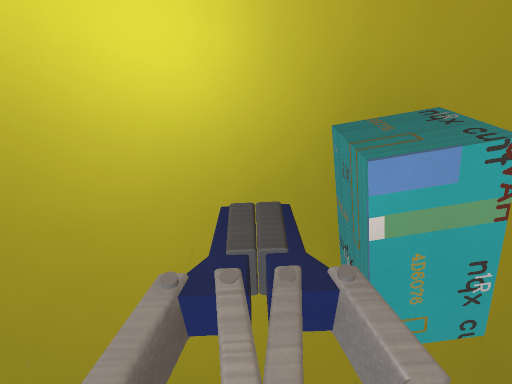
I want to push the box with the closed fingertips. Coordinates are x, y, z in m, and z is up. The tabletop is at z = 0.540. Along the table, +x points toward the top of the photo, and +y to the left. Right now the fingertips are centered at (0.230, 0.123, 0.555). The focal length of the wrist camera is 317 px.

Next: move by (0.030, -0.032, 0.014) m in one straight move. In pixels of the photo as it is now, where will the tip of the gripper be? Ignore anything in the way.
(369, 158)

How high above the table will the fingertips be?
0.029 m

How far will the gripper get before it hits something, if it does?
About 0.024 m

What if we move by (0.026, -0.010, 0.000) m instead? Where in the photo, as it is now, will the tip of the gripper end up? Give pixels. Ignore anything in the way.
(288, 155)
